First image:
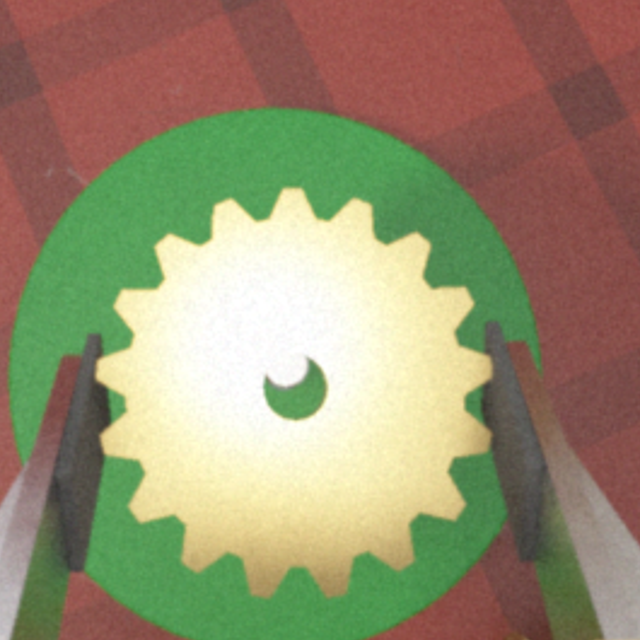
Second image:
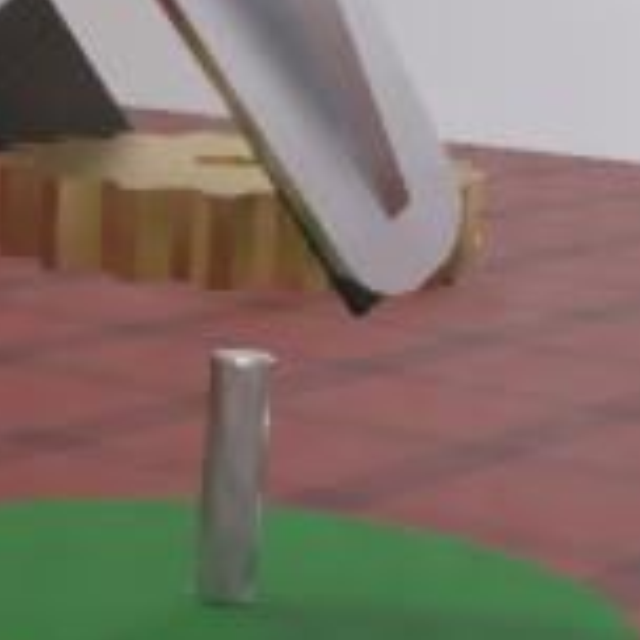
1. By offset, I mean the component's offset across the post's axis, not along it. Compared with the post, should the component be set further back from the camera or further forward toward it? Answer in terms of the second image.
Further back
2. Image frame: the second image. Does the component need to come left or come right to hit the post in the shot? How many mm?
Right, 2.4 mm
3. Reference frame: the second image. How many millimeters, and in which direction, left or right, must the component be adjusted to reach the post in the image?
2.4 mm, right
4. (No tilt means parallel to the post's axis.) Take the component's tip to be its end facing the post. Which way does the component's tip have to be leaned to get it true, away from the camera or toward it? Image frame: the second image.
Toward
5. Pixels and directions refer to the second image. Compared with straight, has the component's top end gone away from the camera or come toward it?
Toward
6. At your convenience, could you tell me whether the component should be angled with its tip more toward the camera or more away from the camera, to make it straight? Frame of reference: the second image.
Toward
